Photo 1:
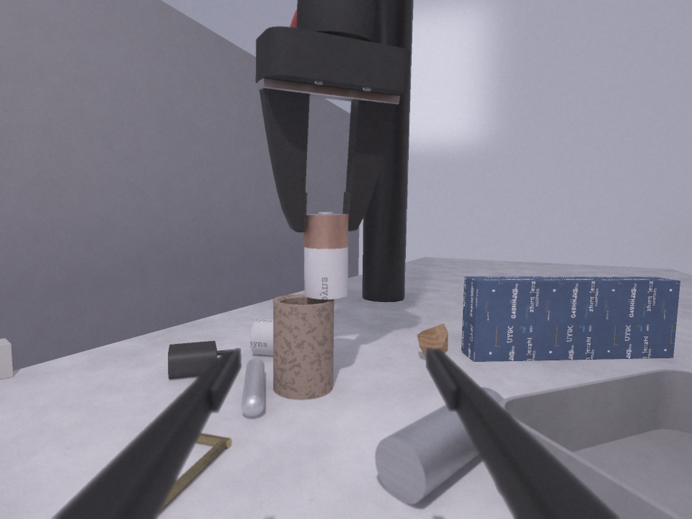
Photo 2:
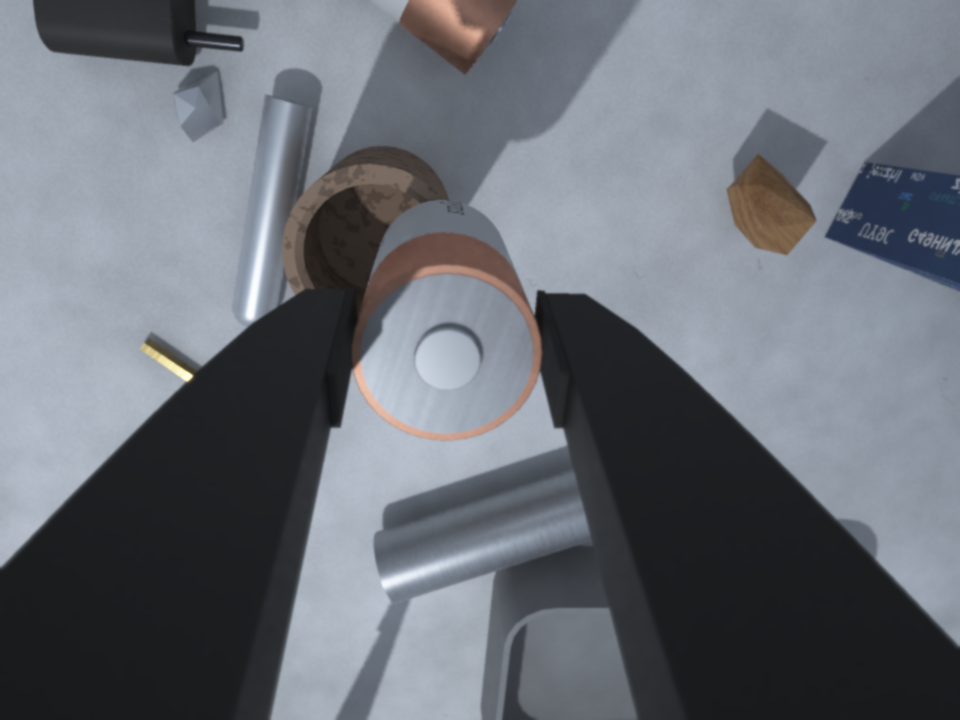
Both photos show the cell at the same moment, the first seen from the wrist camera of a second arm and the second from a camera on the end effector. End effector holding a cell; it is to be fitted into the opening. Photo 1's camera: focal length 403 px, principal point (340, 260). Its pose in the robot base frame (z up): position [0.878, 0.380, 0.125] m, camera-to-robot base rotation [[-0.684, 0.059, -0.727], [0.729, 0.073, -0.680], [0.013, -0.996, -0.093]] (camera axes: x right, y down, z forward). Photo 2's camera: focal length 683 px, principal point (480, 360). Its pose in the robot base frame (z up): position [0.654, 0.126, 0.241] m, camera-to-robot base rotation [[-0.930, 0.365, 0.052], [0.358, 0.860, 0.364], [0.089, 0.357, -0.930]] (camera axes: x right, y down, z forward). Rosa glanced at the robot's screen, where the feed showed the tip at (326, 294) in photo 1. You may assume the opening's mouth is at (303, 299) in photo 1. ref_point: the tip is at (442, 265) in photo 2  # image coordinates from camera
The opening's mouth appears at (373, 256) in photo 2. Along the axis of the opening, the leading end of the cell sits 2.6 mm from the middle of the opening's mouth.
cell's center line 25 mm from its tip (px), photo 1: (326, 262)
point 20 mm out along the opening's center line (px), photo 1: (303, 272)
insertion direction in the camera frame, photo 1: [-0.01, 1.00, 0.09]
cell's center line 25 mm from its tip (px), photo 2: (444, 294)
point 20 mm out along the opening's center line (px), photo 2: (368, 275)
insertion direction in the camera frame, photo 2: [-0.09, -0.36, 0.93]
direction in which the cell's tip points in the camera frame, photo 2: [-0.06, -0.39, 0.92]
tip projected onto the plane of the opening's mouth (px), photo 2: (442, 263)
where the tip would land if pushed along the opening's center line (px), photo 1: (326, 298)

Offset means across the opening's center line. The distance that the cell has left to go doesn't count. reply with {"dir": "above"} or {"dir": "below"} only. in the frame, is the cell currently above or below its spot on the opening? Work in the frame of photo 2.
{"dir": "below"}

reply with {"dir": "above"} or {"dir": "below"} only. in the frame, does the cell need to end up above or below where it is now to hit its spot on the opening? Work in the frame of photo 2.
{"dir": "above"}

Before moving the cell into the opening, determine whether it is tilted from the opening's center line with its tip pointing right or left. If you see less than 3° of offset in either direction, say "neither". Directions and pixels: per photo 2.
neither

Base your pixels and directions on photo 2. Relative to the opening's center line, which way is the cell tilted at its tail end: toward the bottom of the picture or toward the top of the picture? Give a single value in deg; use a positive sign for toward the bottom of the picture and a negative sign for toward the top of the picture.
2

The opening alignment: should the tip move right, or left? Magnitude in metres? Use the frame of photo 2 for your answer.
0.0175 m left
